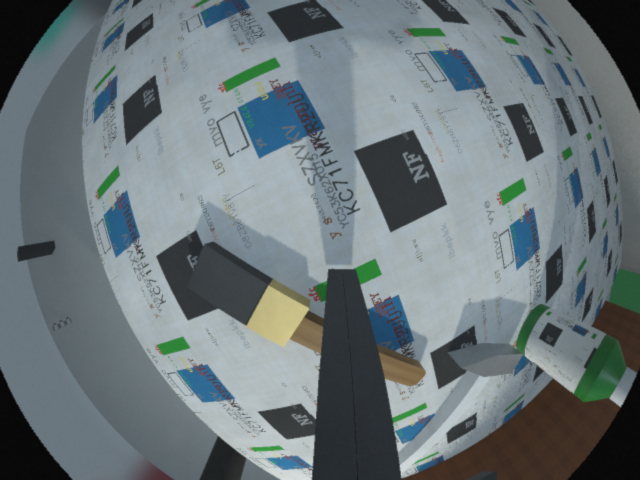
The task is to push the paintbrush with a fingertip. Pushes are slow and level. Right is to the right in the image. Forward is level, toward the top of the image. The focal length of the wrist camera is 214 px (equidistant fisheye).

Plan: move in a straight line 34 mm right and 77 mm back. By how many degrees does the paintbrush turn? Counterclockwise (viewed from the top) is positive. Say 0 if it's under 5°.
-16

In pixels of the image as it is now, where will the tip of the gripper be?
[383, 374]

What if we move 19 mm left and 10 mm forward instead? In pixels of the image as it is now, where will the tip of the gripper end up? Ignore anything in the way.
[306, 257]

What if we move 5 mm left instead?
[332, 275]
